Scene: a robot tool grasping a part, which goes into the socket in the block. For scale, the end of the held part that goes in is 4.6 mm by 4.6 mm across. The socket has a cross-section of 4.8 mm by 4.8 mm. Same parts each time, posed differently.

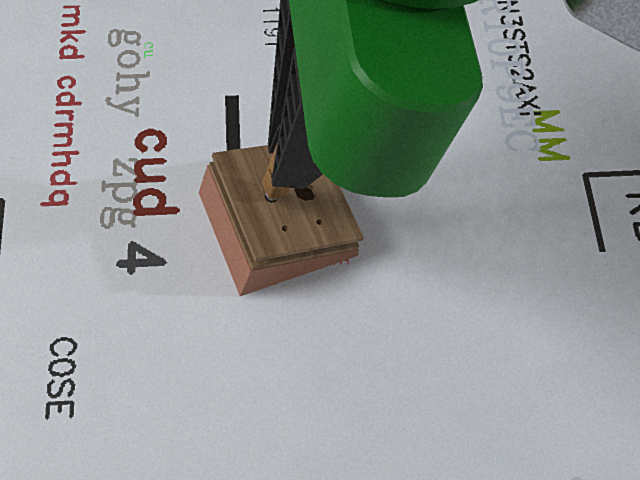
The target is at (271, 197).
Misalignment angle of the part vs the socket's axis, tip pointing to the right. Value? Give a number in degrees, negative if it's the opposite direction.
0
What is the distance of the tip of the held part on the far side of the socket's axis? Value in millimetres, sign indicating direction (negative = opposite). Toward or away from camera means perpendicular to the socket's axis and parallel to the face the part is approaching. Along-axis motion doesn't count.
0.0
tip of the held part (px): (271, 197)

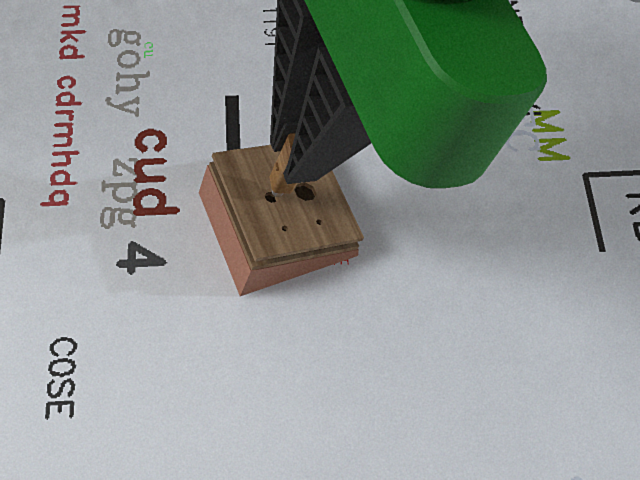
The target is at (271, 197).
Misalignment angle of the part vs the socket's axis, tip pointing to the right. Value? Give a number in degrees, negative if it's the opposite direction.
-2
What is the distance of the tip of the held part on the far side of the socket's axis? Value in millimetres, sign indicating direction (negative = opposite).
1.0
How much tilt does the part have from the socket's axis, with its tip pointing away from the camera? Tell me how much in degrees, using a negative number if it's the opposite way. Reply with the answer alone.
-1
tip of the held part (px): (276, 193)

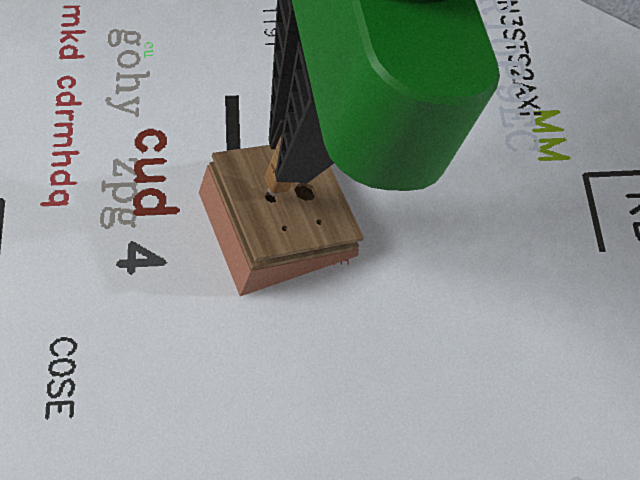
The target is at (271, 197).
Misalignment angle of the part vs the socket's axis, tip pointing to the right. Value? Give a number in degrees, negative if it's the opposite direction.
0
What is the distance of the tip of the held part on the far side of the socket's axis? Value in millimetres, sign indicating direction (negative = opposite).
0.0
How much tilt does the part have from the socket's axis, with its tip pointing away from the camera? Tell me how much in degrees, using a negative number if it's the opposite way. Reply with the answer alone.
0
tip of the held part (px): (273, 192)

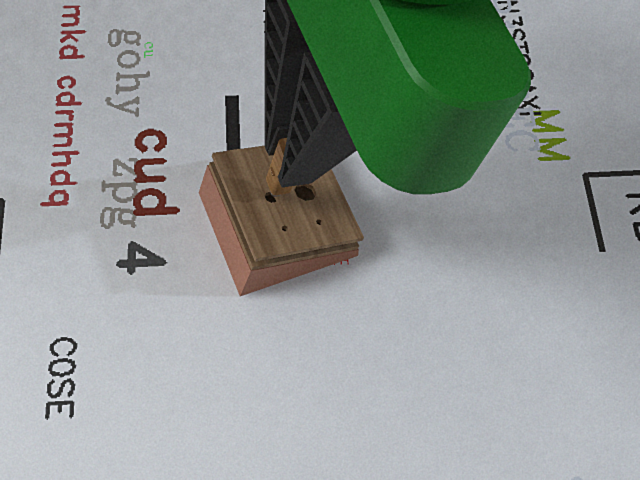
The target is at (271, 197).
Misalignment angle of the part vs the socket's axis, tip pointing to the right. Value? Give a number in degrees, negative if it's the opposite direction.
1
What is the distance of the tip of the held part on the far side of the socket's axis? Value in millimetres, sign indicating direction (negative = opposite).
0.8
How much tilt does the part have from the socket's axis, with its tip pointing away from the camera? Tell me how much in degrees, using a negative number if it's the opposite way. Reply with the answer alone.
5
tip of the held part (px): (275, 192)

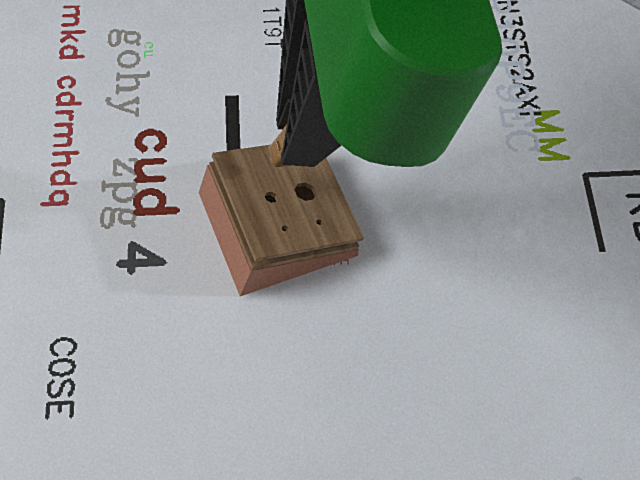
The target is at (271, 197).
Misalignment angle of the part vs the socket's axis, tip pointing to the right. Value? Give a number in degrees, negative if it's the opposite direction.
-9
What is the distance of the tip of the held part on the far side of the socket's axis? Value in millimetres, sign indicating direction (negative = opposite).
8.7
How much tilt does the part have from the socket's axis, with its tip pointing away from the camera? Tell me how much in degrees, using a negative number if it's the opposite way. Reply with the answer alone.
11
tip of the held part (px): (275, 161)

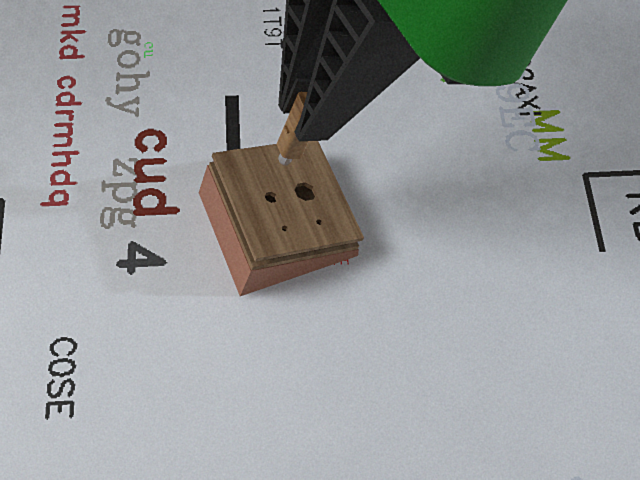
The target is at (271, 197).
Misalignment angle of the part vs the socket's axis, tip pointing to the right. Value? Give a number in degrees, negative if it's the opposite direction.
-1
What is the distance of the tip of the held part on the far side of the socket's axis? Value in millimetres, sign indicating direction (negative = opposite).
4.0
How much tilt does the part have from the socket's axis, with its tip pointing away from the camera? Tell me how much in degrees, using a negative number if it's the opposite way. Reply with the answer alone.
-11
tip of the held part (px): (283, 162)

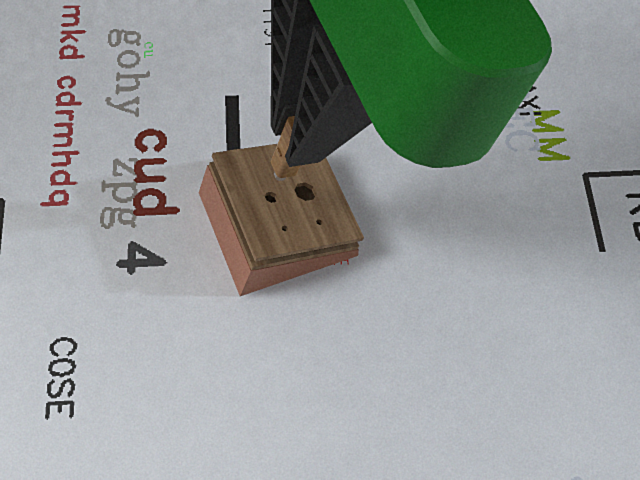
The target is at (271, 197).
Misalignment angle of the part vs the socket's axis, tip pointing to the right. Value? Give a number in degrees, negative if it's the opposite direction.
0
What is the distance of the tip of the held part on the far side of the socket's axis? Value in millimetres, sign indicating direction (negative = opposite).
0.0
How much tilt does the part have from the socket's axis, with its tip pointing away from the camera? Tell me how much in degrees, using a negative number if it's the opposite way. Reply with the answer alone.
0
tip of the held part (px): (279, 177)

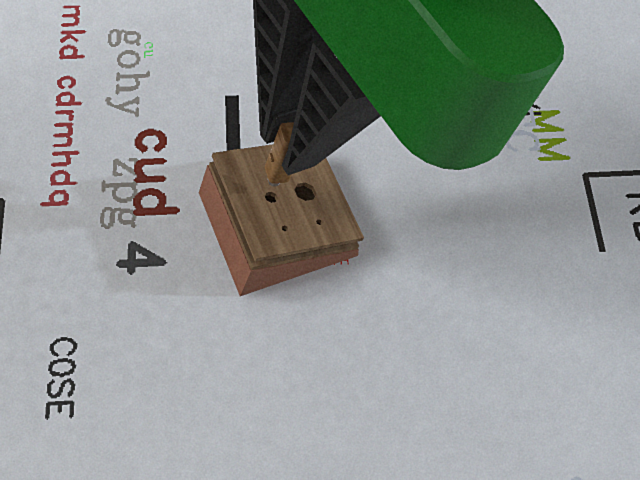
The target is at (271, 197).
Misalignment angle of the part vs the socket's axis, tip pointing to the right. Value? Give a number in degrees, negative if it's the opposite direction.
0
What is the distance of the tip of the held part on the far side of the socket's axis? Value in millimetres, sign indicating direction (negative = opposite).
0.4
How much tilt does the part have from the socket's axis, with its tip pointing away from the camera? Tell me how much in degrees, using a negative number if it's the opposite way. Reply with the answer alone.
1
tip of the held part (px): (273, 182)
